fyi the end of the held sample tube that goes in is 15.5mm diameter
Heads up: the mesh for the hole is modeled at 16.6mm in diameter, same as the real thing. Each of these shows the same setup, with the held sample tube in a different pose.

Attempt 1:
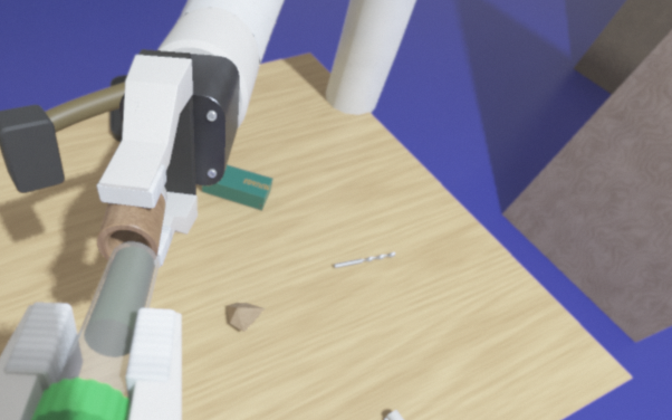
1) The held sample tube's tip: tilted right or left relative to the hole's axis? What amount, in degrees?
3° right
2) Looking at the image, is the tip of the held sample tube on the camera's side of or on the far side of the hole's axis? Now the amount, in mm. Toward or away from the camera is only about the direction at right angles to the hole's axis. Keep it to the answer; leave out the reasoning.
27.1 mm to the camera's side
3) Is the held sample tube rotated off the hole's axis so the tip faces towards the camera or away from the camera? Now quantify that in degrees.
12° away
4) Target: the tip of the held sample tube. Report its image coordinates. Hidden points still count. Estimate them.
(135, 261)
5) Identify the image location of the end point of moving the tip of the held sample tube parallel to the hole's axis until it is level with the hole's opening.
(148, 199)

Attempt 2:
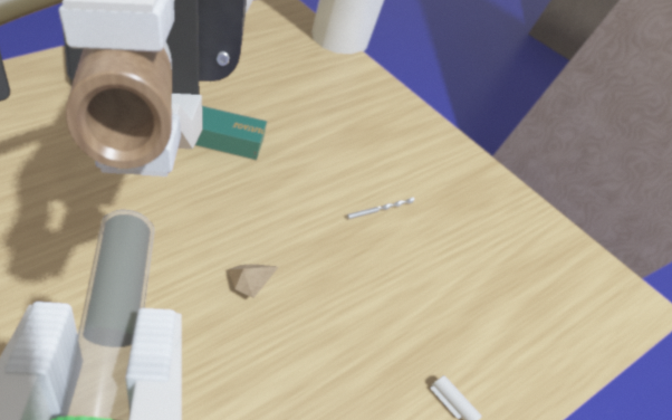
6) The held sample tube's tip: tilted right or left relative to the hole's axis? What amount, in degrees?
3° right
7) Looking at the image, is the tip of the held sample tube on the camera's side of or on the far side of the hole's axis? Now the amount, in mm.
29.7 mm to the far side
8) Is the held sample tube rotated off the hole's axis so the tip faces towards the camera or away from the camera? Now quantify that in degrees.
11° towards
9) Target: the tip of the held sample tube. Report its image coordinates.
(128, 224)
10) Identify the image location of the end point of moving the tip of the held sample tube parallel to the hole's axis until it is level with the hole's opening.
(129, 219)

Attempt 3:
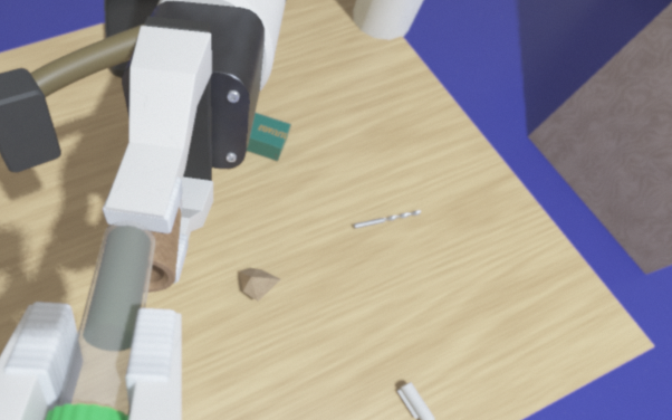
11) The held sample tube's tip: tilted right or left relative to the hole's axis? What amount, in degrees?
1° right
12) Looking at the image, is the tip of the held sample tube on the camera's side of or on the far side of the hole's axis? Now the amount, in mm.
26.6 mm to the camera's side
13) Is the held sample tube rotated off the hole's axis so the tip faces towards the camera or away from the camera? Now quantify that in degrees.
9° away
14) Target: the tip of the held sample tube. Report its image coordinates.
(130, 237)
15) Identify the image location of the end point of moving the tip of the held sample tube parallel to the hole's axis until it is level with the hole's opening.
(131, 231)

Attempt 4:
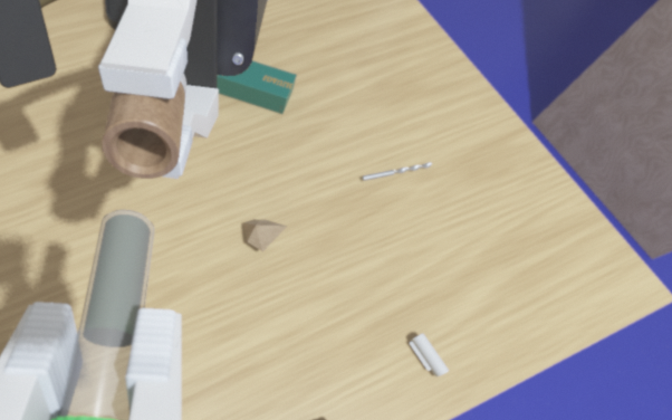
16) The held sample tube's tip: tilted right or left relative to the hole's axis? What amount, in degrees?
0°
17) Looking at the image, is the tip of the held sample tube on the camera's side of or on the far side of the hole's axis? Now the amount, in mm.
0.0 mm
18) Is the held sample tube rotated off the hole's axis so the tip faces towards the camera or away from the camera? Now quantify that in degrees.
0°
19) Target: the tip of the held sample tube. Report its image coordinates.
(128, 224)
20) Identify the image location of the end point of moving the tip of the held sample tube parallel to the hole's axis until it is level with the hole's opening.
(140, 152)
